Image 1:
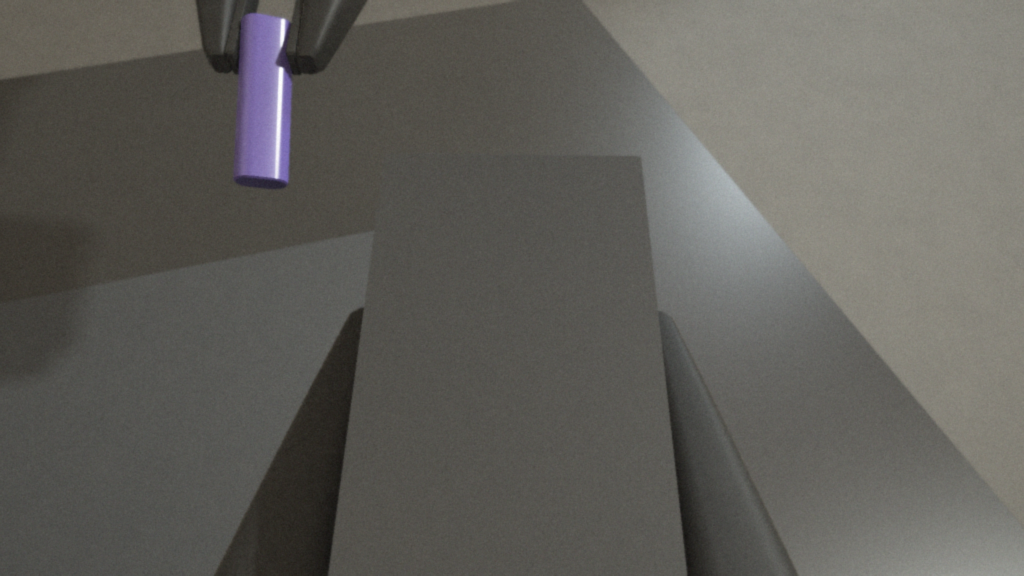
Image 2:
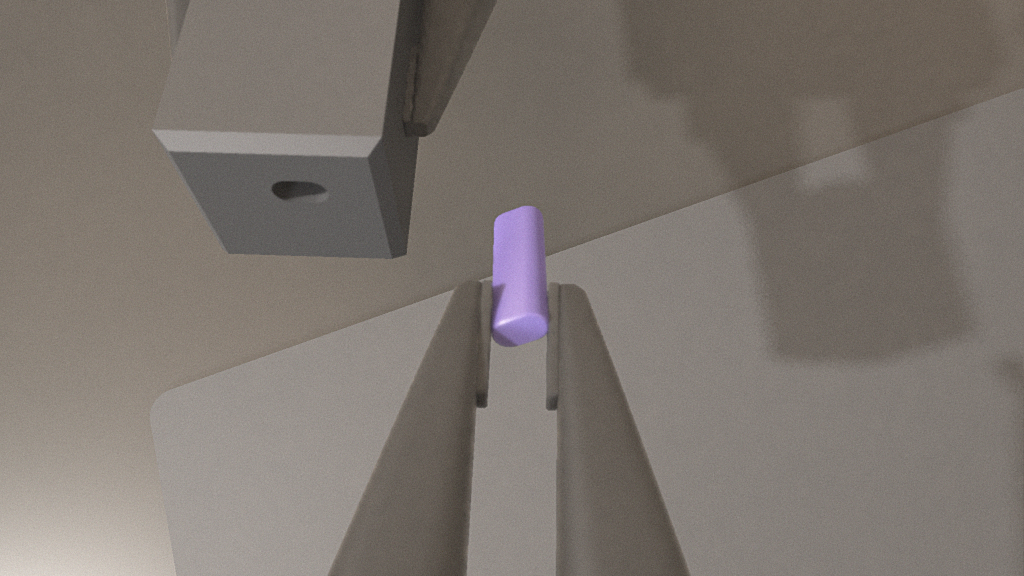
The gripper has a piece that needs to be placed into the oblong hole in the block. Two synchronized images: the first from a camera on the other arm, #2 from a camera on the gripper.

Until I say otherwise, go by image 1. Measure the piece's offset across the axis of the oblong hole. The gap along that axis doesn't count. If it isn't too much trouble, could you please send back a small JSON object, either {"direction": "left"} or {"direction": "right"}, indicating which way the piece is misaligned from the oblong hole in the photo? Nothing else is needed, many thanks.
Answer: {"direction": "left"}
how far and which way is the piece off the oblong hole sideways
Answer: 33.4 mm left
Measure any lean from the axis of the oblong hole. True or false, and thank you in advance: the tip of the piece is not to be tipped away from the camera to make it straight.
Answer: True
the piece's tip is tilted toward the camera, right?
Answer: no
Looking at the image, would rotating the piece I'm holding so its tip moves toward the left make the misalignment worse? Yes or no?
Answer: No
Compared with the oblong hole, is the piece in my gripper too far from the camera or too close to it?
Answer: It's too far from the camera.
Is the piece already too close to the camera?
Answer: No
